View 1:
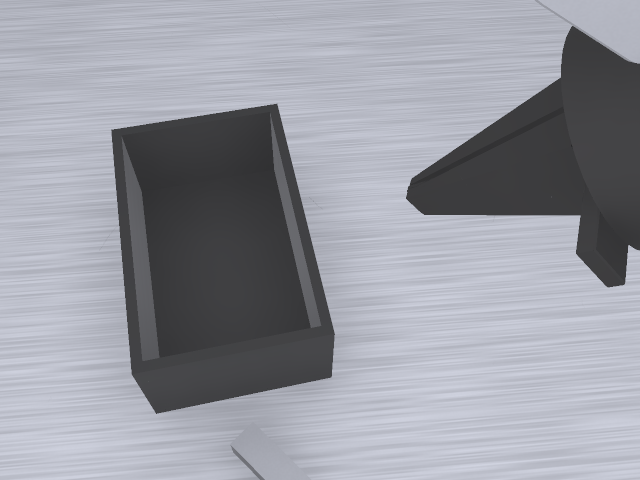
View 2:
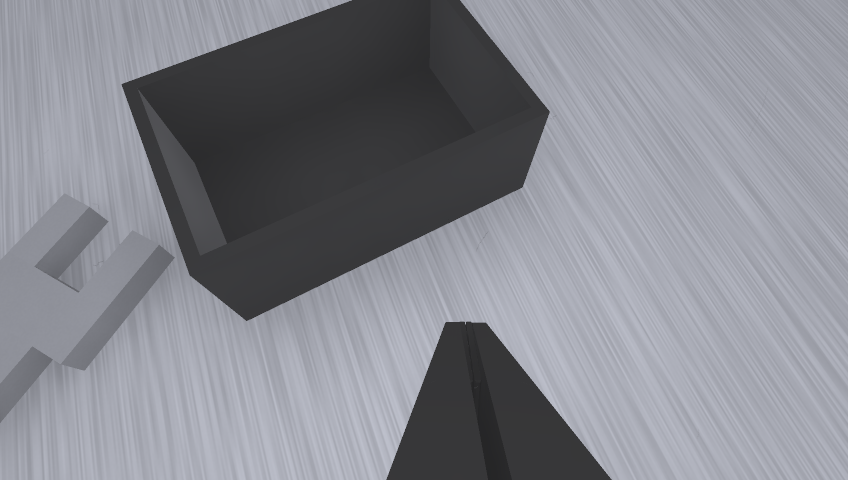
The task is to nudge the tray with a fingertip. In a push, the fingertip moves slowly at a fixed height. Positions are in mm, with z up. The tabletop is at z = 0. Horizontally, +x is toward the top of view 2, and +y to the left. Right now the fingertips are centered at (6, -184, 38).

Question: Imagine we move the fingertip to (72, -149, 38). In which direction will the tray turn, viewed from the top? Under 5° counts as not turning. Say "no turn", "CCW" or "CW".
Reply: no turn
